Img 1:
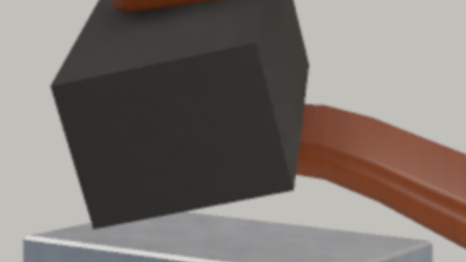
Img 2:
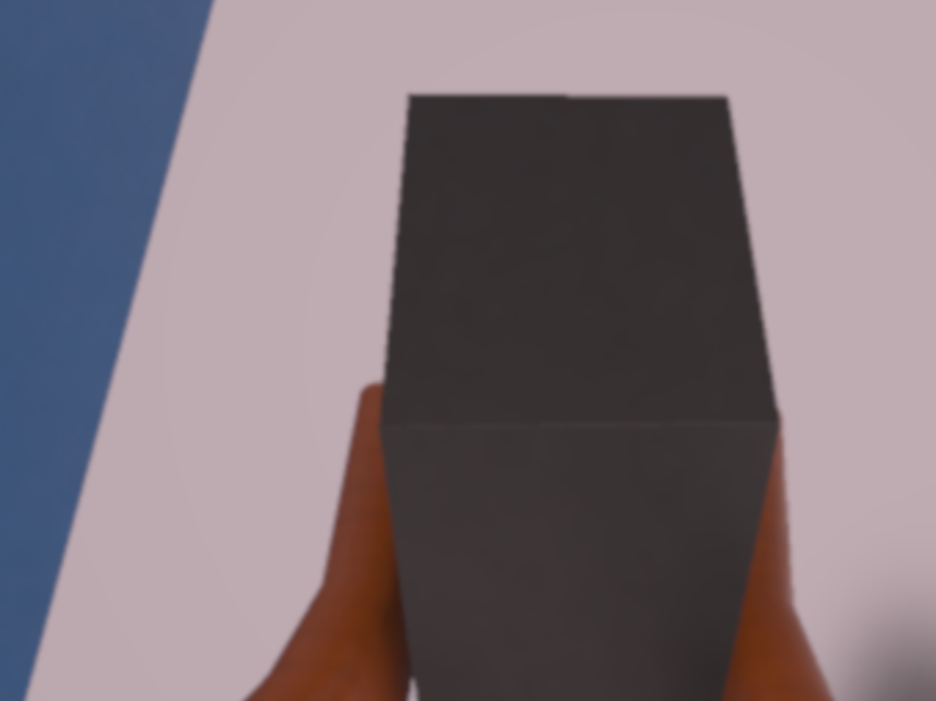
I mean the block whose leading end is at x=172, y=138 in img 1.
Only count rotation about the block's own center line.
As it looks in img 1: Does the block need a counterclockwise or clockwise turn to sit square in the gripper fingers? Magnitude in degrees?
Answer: clockwise, 4°
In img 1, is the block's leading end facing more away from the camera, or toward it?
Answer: toward
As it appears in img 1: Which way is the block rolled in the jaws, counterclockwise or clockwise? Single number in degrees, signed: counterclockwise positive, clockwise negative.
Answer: +4
